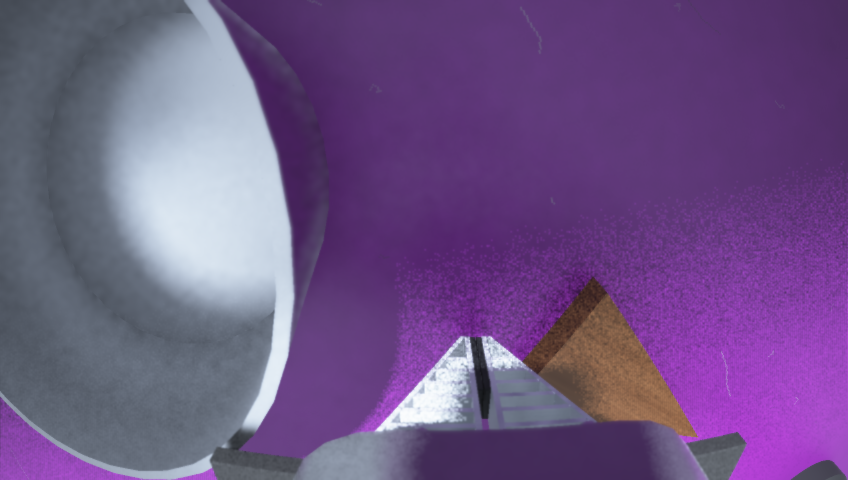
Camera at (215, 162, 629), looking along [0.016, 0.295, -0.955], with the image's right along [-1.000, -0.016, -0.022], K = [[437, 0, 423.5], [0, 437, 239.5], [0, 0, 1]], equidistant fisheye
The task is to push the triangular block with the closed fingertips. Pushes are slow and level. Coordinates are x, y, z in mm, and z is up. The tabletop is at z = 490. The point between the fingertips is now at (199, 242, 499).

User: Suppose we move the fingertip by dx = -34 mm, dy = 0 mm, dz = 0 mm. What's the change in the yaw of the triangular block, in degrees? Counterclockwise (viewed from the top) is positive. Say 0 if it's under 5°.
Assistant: -8

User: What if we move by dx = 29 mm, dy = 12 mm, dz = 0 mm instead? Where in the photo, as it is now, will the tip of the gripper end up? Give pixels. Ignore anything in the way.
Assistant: (391, 376)
